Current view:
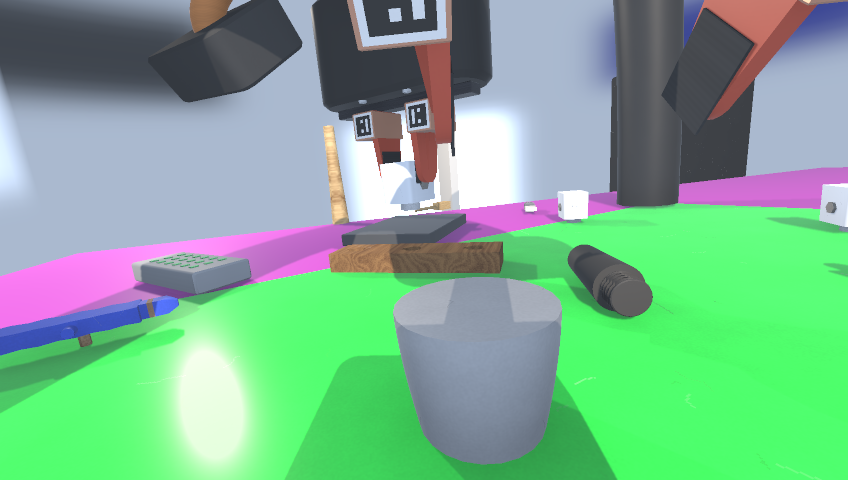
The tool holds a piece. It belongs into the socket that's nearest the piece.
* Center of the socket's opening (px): (413, 248)
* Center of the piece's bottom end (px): (411, 209)
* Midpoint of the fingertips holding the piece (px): (409, 183)
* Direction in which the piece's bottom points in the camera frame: [0.10, 0.98, 0.18]
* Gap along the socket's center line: 26.9 mm
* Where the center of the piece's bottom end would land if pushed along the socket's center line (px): (415, 248)
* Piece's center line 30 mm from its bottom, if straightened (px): (407, 163)

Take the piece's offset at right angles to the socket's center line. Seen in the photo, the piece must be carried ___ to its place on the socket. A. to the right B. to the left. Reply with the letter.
B

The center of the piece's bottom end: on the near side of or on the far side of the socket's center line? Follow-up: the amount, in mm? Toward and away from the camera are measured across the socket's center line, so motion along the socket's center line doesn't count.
Hard to tell from this view: somewhere between 7.0 mm to the near side and 7.0 mm to the far side. I'd look again from closer, or from another side.

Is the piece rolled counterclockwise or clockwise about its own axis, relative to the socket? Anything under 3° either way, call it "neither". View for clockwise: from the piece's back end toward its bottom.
Clockwise
